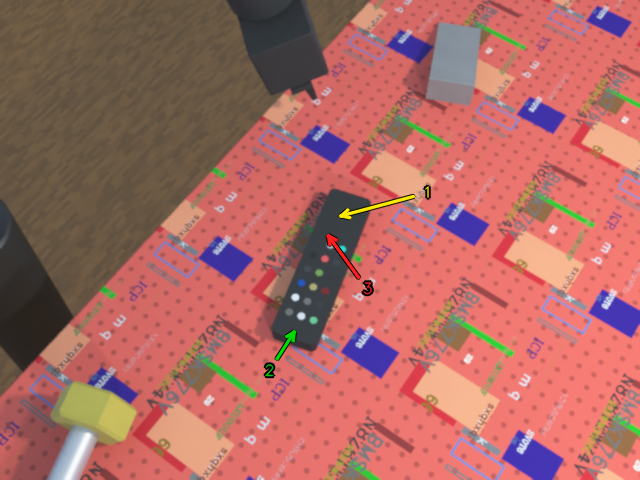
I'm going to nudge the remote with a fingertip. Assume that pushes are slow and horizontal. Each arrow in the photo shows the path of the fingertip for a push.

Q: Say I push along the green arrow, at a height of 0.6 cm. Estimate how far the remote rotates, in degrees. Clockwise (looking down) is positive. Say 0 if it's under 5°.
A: 0
